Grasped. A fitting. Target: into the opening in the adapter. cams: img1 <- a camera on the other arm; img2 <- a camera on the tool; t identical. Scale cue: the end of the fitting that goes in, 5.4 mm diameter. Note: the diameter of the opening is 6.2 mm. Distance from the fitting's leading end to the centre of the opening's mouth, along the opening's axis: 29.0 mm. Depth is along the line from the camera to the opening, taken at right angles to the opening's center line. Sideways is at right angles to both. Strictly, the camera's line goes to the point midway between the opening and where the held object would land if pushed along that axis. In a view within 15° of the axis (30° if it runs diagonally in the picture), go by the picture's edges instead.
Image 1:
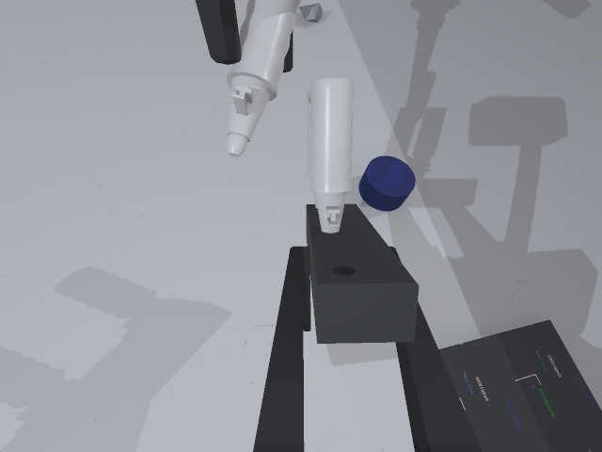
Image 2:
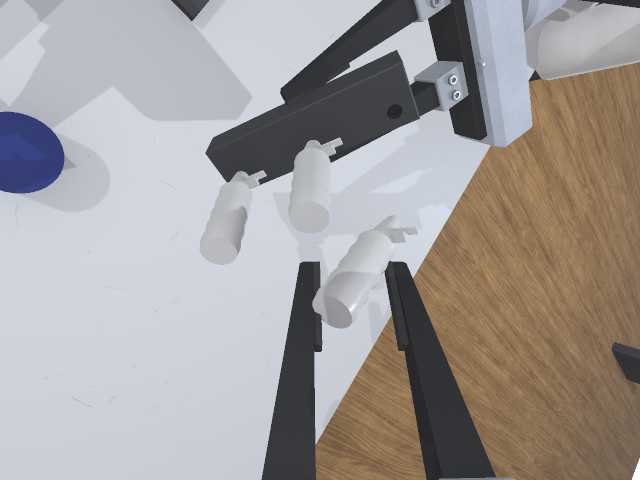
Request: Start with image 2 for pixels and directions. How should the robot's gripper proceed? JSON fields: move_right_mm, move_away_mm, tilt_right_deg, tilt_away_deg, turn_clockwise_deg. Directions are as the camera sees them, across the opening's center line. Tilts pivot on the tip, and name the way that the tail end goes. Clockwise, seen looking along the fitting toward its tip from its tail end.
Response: {"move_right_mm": 10.7, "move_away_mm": -30.2, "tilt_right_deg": 25, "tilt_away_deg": 13, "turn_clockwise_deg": 0}
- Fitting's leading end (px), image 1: (234, 155)
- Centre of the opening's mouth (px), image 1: (343, 270)
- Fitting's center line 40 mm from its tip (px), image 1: (268, 27)
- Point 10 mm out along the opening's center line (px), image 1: (344, 234)
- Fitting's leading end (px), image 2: (394, 218)
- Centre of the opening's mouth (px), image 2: (394, 111)
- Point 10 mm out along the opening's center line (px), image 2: (398, 122)
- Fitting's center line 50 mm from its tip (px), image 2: (339, 300)
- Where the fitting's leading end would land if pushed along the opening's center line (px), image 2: (386, 179)
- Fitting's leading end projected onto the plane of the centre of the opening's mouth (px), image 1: (240, 254)
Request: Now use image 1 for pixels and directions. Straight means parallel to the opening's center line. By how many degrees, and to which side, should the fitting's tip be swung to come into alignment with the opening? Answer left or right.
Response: 14 degrees, right
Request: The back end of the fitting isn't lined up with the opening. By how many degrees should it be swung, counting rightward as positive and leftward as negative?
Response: -14°
